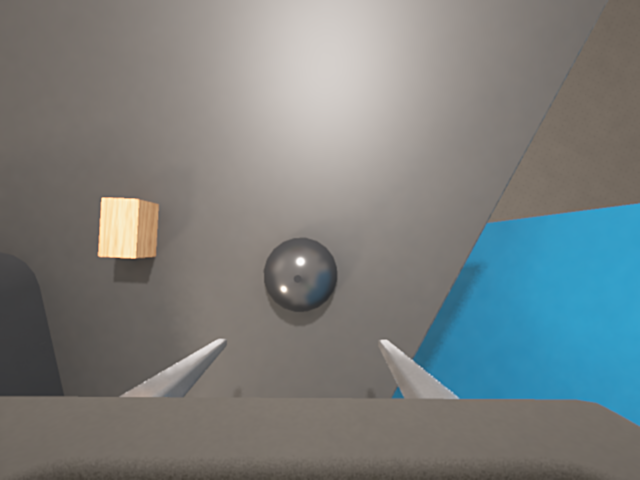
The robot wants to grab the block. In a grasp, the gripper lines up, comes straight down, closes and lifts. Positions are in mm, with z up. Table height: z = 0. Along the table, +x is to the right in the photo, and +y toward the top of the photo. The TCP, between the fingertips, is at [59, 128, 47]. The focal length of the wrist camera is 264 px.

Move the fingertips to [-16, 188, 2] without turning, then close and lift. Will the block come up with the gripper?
No

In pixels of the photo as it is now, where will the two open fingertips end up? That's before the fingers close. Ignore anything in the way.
[144, 232] and [256, 232]

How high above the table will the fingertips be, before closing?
2 mm

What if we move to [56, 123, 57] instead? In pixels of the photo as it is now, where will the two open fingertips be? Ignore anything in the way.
[213, 361] and [375, 362]

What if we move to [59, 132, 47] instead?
[227, 334] and [378, 335]
